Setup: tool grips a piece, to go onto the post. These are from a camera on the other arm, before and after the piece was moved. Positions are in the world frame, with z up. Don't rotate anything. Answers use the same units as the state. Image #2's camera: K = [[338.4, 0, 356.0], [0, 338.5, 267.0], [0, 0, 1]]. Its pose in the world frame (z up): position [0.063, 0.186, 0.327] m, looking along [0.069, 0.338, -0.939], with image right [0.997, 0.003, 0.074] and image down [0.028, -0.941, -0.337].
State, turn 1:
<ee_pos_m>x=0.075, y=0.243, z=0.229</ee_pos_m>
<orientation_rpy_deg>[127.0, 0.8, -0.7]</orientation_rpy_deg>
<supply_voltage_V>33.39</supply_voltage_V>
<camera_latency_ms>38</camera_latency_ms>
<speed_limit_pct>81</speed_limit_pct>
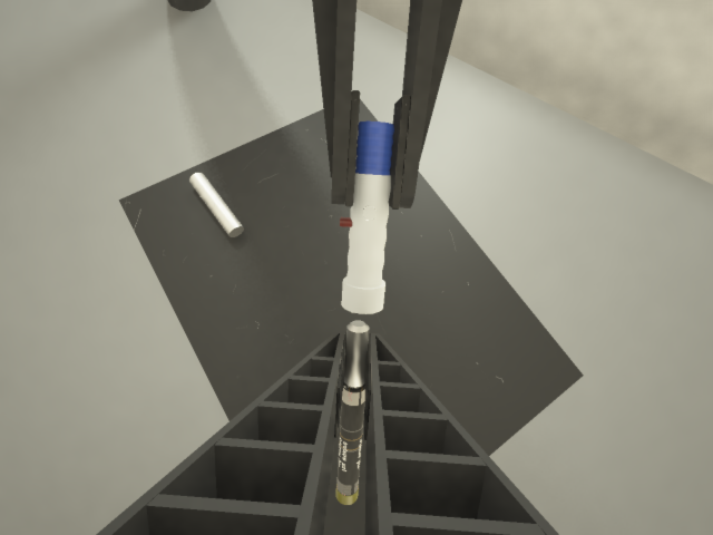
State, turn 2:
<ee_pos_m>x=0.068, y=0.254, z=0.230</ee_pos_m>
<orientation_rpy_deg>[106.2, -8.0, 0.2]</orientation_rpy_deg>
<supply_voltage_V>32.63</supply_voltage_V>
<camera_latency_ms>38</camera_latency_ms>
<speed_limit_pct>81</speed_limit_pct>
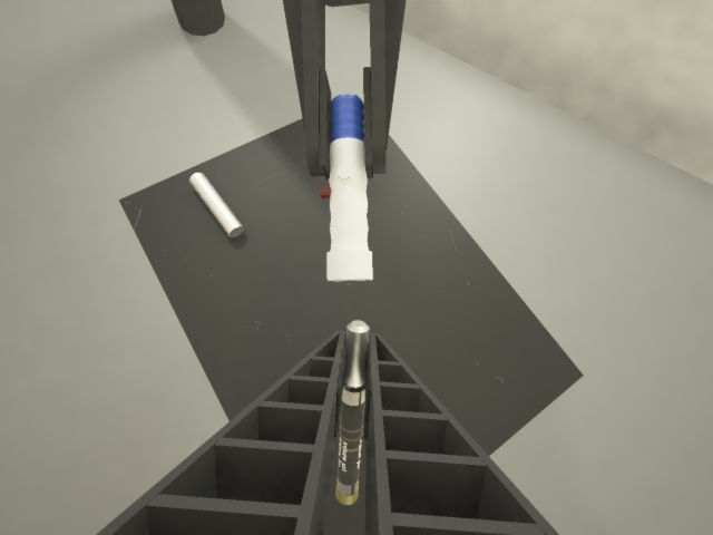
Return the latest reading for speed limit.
81%
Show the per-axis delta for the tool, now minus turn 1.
x=-0.007, y=0.011, z=0.001
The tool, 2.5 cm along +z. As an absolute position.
x=0.068, y=0.254, z=0.255
